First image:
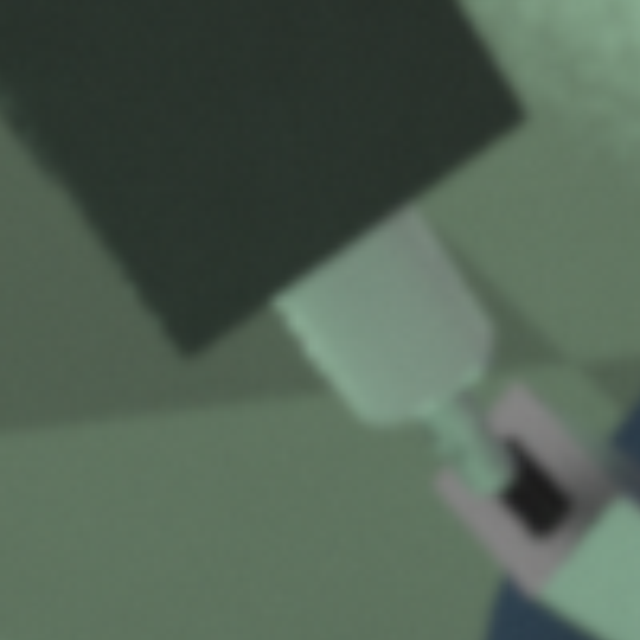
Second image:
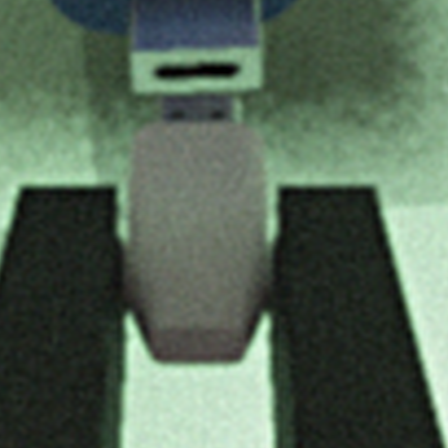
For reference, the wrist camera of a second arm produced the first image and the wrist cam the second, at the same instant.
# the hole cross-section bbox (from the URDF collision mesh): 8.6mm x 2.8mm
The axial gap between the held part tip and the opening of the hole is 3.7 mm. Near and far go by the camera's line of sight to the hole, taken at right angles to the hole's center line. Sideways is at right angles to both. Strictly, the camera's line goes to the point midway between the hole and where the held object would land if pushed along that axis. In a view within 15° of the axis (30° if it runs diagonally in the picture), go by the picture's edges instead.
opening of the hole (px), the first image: [525, 488]
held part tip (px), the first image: [471, 452]
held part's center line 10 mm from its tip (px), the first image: [374, 302]
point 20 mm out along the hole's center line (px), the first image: [228, 293]
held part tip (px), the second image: [197, 104]
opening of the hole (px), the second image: [197, 71]
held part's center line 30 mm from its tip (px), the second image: [197, 344]
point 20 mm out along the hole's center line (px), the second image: [205, 259]
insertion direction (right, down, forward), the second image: [-0.04, -0.92, 0.38]
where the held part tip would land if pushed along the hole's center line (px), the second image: [196, 71]
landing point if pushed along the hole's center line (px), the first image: [524, 487]

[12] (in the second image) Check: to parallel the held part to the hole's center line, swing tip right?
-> no

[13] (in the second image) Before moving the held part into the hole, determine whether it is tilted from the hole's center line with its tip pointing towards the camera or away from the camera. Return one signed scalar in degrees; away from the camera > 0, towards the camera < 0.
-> 19

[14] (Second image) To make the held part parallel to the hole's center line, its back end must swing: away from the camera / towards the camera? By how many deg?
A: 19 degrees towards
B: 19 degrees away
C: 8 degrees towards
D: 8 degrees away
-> B

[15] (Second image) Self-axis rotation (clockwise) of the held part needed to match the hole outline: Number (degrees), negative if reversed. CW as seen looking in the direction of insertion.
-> -1
